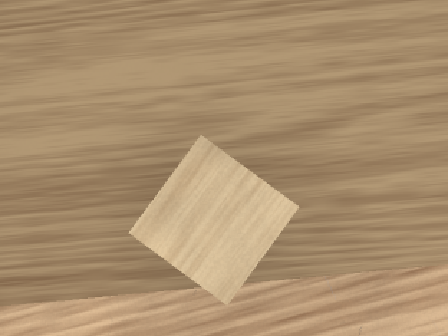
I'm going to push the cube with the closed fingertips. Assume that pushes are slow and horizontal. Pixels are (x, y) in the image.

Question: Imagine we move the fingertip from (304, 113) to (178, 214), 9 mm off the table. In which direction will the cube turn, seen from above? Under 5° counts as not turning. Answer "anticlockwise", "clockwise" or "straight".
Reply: anticlockwise
